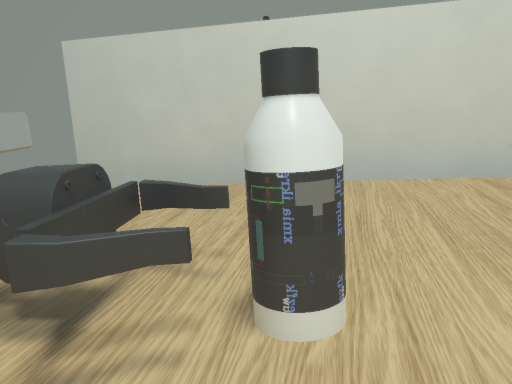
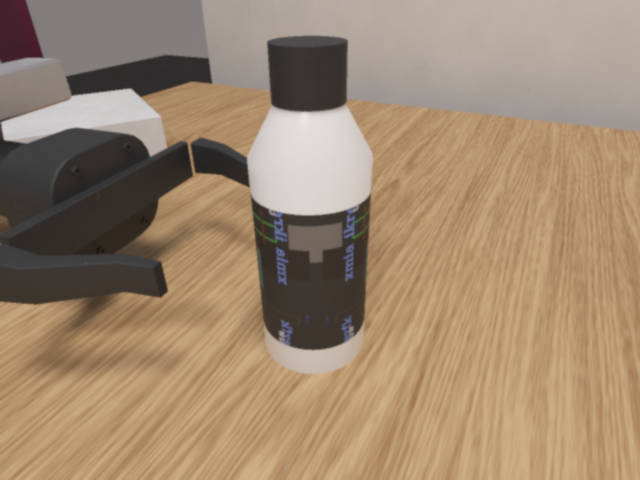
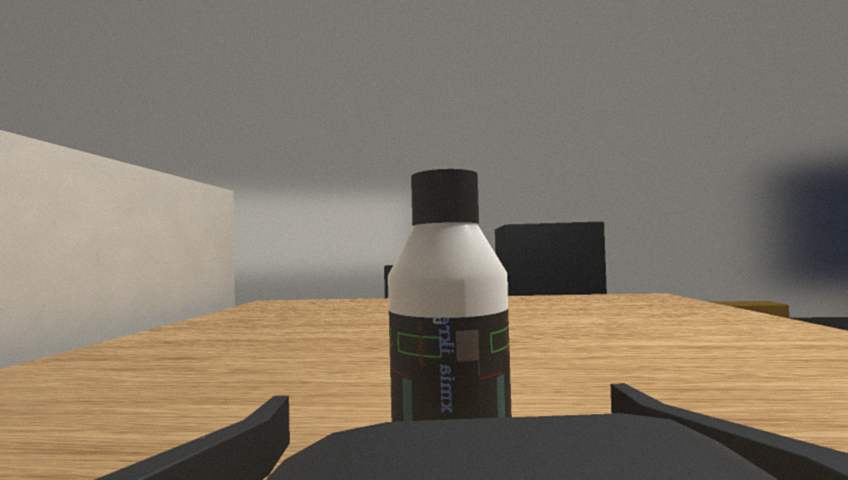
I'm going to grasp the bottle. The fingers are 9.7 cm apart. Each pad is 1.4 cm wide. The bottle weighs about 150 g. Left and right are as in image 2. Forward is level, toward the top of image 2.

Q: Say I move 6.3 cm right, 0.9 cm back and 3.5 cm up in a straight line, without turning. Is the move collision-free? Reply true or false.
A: true
